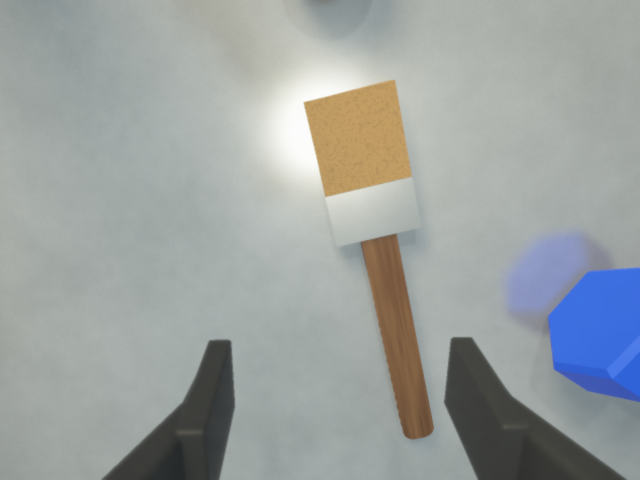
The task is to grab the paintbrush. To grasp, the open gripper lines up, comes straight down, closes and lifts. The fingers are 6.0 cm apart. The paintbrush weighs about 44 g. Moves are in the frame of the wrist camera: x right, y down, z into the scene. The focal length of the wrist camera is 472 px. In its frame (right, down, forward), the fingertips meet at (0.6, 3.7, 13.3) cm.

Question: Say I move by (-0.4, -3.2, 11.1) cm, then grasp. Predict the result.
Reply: A finger hits the paintbrush on the way in.

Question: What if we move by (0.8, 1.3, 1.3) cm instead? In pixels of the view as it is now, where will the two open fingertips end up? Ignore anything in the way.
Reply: (267, 404) and (461, 401)

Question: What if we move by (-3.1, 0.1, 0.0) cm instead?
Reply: (122, 378) and (337, 375)
